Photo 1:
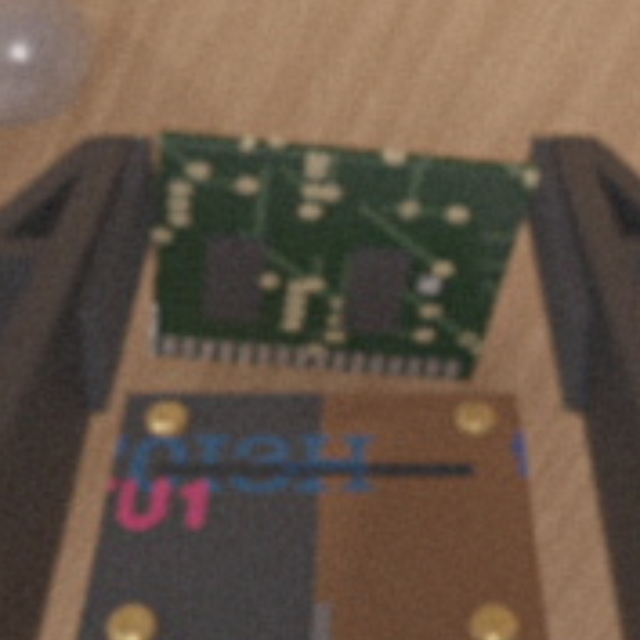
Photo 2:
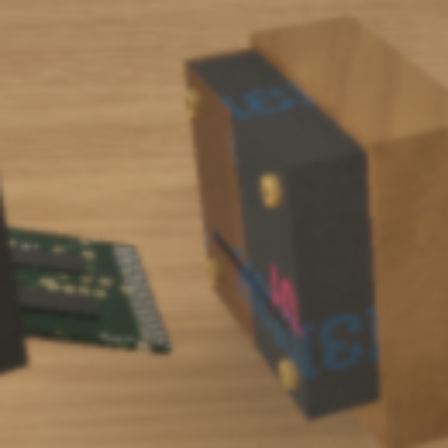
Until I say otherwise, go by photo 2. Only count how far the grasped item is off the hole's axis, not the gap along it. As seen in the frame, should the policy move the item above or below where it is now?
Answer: Below
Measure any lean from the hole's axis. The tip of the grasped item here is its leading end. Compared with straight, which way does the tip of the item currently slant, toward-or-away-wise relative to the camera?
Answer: Away from the camera
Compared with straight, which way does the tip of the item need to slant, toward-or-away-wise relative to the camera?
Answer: Toward the camera
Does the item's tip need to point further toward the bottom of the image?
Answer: No
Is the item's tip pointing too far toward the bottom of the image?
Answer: Yes
